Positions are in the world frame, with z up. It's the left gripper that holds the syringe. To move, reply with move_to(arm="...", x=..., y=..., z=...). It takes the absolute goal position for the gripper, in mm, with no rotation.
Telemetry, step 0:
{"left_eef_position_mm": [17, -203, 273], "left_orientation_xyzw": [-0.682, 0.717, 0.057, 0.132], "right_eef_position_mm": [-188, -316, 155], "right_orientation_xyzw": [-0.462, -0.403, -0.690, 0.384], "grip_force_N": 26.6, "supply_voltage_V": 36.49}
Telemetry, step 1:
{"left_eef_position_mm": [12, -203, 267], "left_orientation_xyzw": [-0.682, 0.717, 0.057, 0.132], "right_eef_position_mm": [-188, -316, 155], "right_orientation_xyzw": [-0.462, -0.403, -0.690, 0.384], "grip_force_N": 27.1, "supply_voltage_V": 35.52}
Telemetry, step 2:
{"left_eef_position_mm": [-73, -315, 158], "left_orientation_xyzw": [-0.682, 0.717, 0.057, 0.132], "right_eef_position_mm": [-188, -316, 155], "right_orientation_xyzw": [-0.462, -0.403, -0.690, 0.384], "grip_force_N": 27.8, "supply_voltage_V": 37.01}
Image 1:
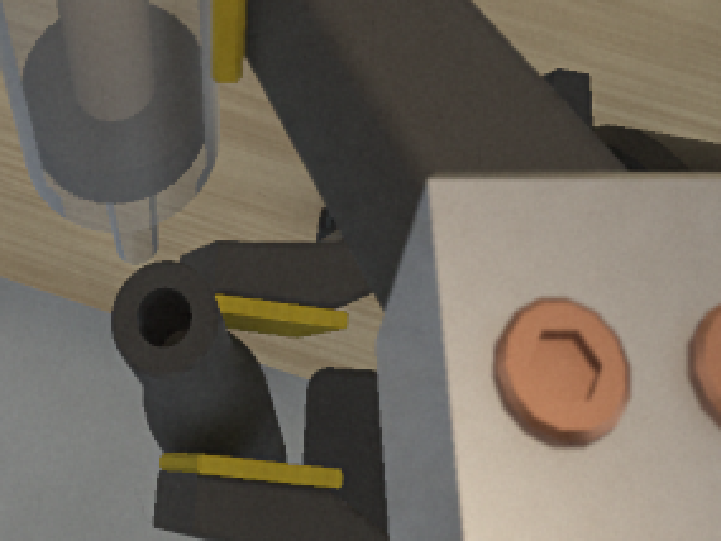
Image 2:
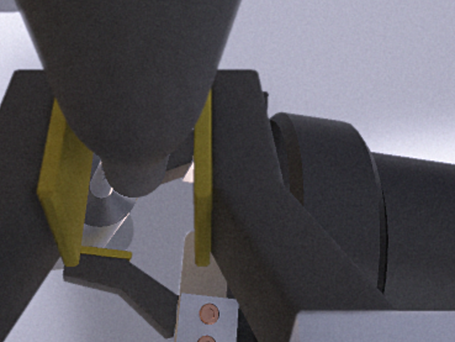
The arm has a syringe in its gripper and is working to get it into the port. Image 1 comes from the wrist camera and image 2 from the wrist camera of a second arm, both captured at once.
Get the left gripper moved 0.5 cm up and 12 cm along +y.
move_to(arm="left", x=-73, y=-195, z=163)

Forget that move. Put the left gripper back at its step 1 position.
move_to(arm="left", x=12, y=-203, z=267)
